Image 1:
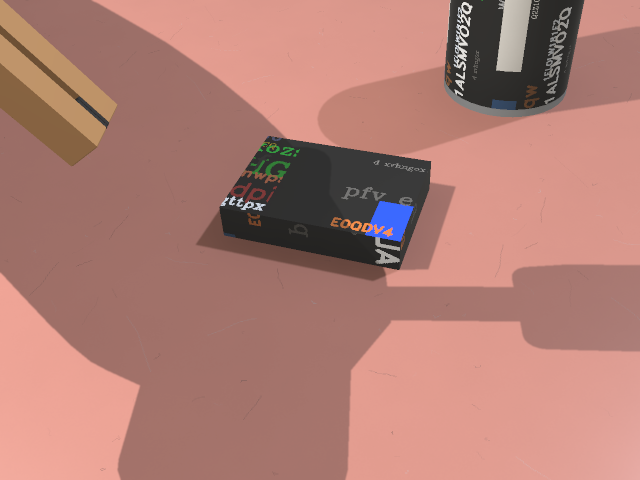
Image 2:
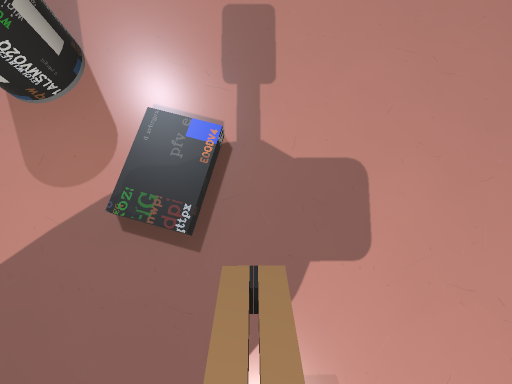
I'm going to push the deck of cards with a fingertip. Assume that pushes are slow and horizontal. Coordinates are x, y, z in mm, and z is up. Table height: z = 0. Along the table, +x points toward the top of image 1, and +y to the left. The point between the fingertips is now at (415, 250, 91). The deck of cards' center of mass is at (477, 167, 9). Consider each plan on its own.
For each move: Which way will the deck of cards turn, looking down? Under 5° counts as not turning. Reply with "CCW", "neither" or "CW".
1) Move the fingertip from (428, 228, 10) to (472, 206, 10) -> CW
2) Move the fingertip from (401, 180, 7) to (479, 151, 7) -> CCW
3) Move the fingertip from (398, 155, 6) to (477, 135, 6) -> CCW
